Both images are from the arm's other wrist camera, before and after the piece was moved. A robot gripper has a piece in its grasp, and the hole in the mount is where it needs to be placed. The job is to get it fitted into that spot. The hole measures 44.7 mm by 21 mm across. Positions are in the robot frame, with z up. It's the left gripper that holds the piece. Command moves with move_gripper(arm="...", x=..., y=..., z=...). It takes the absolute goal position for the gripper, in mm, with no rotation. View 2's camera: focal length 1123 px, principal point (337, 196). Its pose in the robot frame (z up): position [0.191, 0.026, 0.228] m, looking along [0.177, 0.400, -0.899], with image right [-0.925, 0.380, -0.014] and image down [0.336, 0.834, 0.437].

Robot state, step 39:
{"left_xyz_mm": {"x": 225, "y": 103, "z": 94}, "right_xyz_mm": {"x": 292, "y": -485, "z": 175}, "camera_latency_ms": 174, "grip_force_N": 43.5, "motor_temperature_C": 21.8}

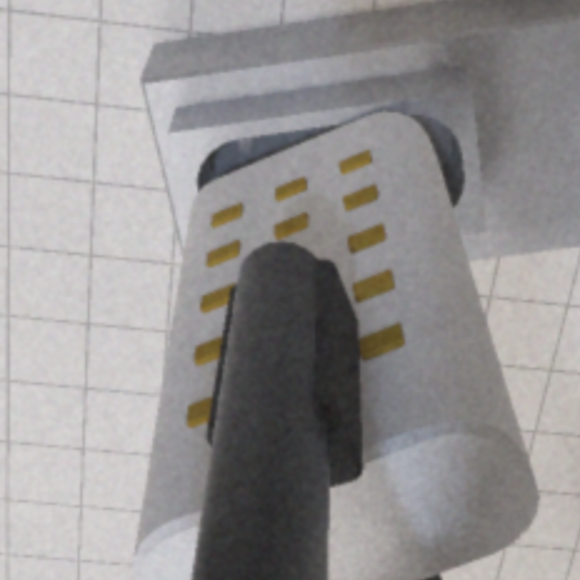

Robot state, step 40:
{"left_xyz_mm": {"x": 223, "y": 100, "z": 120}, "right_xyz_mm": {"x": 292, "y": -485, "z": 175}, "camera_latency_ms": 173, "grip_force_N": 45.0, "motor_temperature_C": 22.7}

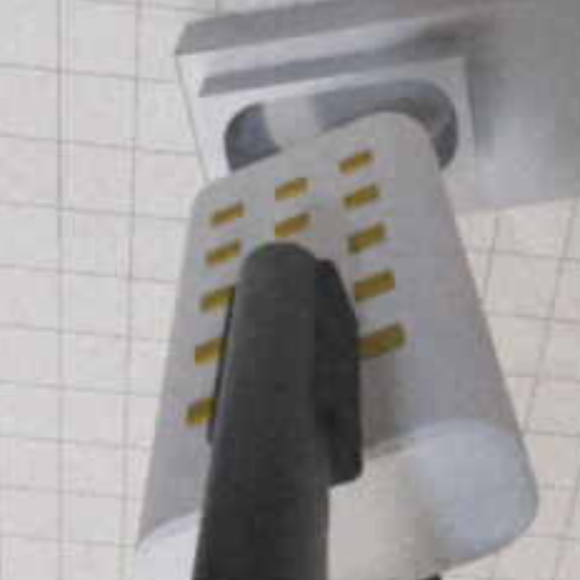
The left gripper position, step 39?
{"x": 225, "y": 103, "z": 94}
